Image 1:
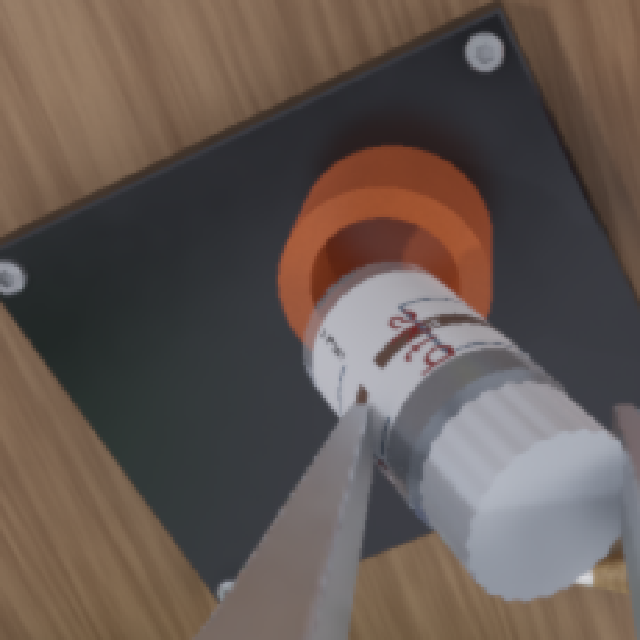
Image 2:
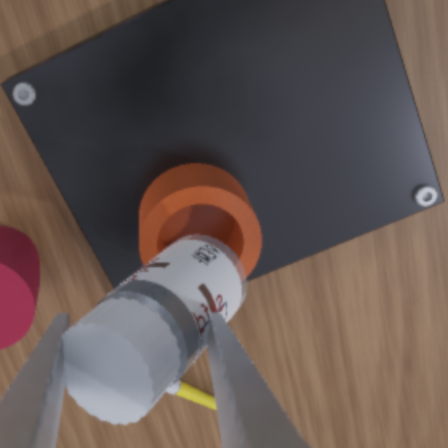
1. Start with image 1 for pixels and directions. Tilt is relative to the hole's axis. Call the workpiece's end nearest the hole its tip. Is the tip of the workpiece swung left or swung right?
It's swung left.

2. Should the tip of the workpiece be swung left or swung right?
It should be swung right.

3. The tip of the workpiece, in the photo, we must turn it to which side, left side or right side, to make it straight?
right

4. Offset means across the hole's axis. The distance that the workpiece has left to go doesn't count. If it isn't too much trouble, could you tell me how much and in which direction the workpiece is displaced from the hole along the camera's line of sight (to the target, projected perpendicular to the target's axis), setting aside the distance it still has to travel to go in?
1 mm toward the camera
